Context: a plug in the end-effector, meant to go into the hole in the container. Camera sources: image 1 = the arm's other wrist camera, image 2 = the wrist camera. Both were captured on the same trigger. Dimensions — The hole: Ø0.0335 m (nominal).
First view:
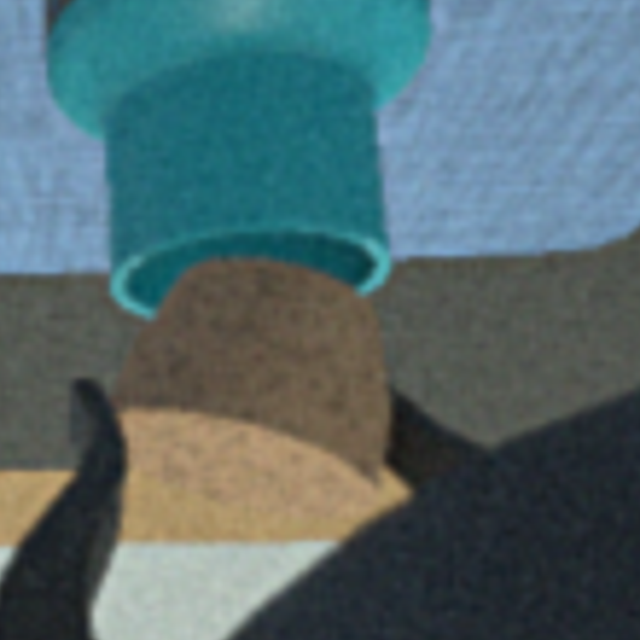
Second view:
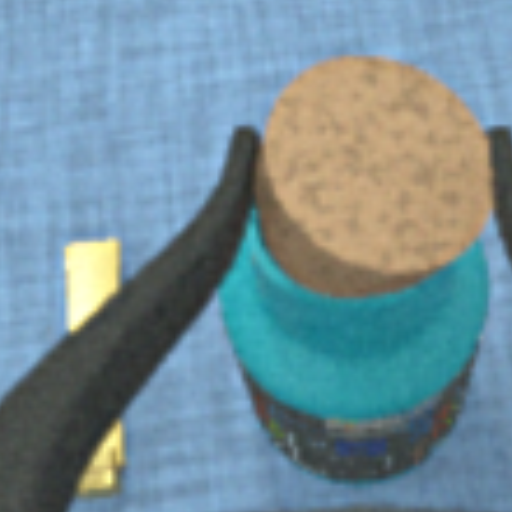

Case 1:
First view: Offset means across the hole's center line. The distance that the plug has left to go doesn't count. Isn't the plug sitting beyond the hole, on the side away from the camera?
No

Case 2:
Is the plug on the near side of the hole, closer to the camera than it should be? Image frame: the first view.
Yes

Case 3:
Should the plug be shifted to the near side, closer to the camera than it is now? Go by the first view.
No

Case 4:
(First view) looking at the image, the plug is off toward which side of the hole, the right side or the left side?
the right side

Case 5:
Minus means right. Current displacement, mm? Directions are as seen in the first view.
-3.6 mm

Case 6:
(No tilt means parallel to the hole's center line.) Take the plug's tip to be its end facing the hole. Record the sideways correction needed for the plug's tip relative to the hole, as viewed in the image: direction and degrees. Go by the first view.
Left, 17.2°

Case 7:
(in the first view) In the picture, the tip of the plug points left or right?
right

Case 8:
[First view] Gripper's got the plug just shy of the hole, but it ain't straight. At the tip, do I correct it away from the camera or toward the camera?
Toward

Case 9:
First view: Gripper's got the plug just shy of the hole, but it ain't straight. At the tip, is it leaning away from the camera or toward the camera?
Away
